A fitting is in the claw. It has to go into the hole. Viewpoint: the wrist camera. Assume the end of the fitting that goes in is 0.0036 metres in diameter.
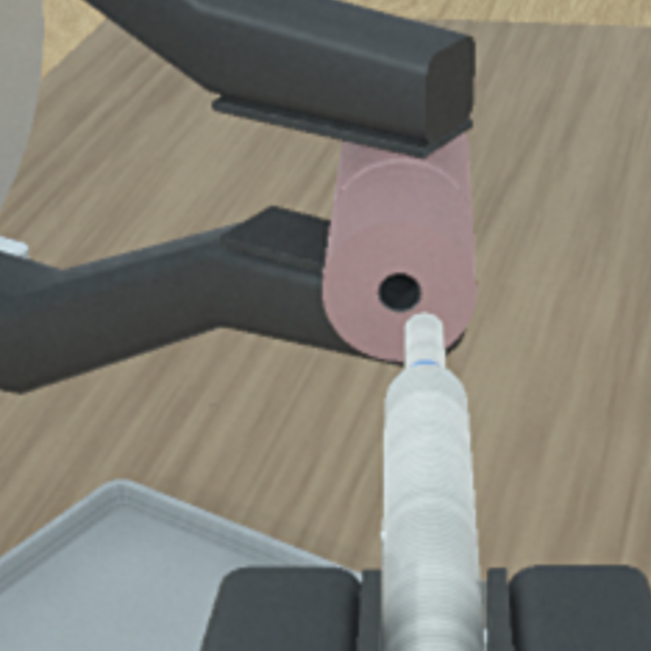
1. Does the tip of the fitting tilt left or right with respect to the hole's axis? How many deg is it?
Left, 1°
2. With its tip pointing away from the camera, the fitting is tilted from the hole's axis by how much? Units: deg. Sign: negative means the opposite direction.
0
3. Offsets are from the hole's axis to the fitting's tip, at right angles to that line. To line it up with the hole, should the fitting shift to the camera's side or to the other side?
the other side
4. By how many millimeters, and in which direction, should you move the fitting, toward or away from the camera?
0.9 mm away from the camera
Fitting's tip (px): (424, 329)
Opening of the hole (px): (399, 292)
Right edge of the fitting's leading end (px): (443, 330)
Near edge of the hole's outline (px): (400, 273)
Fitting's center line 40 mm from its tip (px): (431, 586)
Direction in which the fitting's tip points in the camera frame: [-0.03, -0.50, 0.87]
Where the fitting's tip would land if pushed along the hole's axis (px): (424, 285)
